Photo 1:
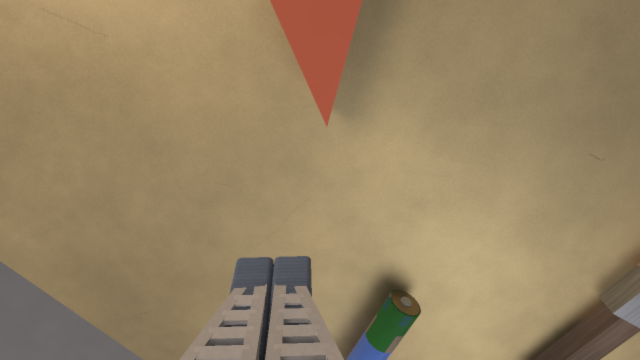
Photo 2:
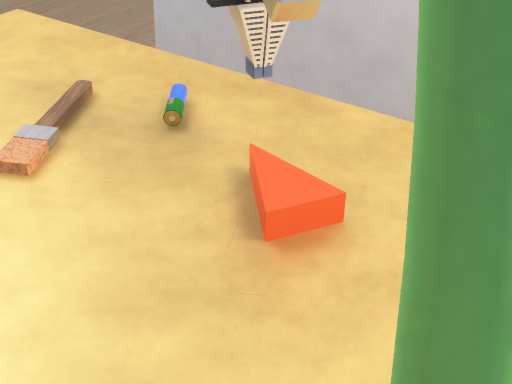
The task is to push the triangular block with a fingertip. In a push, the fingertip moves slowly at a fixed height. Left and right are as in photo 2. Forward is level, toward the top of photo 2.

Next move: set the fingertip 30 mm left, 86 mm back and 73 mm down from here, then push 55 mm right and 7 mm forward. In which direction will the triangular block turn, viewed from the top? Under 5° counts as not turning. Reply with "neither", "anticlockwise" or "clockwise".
clockwise
